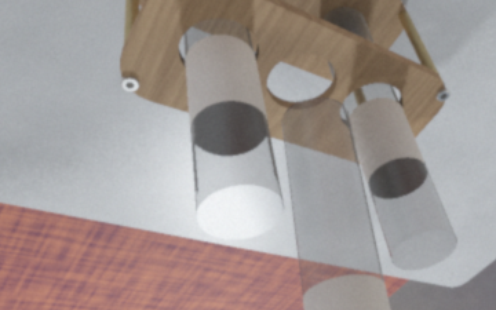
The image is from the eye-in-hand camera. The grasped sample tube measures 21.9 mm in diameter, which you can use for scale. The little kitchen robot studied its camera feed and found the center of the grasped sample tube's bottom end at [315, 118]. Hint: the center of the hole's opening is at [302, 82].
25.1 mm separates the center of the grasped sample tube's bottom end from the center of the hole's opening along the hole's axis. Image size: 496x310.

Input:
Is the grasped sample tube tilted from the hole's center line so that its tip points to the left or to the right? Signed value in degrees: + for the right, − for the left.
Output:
4
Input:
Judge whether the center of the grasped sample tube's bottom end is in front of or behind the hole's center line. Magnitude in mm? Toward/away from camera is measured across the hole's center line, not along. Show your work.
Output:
Tip at [315, 118], hole at [302, 82]
Gap along the axis ≈ 25.1 mm
Pushed straight in, it lands at [302, 69]
Its miss has a component of 12.8 px toward the viewer
Scale that way ≈ 2.19 px/mm
Offset = 12.8 / 2.19 = 5.8 mm
=> in front, 5.8 mm
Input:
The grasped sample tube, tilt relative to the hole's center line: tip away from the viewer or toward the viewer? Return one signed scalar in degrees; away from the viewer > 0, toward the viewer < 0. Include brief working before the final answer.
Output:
If it were straight, the grasped sample tube would be seen about 44° from end-on
It's seen about 49° from end-on
Its back end leans 49 - 44 = 5° away from the viewer, so its tip points toward the viewer
=> -5
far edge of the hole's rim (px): [309, 107]
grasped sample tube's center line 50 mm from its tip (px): [338, 255]
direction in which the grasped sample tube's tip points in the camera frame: [-0.18, -0.81, 0.56]
